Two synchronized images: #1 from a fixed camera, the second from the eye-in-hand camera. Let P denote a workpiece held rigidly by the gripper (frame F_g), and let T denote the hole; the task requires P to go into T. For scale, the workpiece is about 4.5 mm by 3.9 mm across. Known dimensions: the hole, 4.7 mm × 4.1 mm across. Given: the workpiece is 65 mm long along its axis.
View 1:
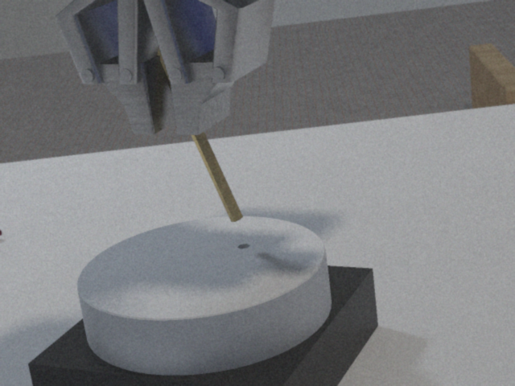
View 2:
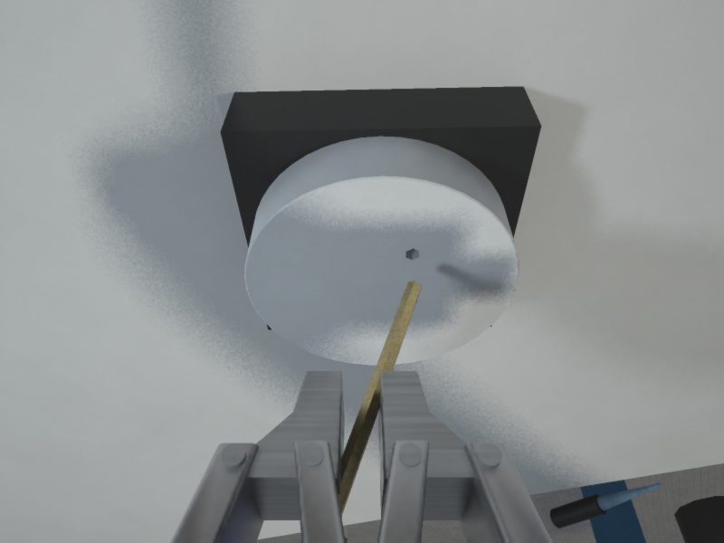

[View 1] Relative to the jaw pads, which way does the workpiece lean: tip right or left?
Right
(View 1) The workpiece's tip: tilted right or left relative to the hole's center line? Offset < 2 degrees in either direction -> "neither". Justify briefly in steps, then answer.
Tip at (237, 219)
50 mm back along its center line: (176, 86)
If it were straight, that would be at (217, 78)
The difference has a component of 42.9 px left
At about 3.03 px/mm, that's 42.9 / 3.03 = 14.2 mm
Its back end leans asin(14.2 / 50) = 16° that way, so its tip points right
Final answer: Right
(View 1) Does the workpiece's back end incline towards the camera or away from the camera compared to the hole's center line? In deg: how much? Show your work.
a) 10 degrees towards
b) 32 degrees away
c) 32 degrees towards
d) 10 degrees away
If it were straight, the workpiece would be seen about 69° from end-on
It's seen about 79° from end-on
Its back end leans 79 - 69 = 10° away from the camera, so its tip points towards the camera
Final answer: d
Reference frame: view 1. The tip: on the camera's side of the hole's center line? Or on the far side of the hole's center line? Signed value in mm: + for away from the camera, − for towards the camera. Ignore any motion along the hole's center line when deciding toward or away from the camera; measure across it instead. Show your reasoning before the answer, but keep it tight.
View 1: tip at (237, 219), hole at (243, 246)
View 2: tip at (414, 285), hole at (412, 254)
Let g be the gap along the axis, d the offset away from view 1's camera, and s the offset to the right in view 1
s ≈ -0.9 mm
In view 1 it looks 9.2 mm out along the axis: 0.93 g + 0.37 d = 9.2
In view 2 it looks 8.7 mm out along the axis: 0.7 g - 0.67 d - 0.26 s = 8.7
Solving: g = 10.5 mm, d = -1.6 mm
Final answer: -1.6
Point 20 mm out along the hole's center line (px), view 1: (236, 192)
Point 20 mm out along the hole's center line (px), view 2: (417, 306)
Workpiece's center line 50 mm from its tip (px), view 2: (356, 445)
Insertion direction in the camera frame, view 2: [0.00, -0.72, 0.70]
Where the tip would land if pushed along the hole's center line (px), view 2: (412, 258)
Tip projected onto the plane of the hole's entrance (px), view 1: (241, 248)
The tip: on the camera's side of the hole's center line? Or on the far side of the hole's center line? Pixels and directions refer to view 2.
Far side
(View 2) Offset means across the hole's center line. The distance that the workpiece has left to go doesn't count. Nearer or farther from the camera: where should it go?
nearer
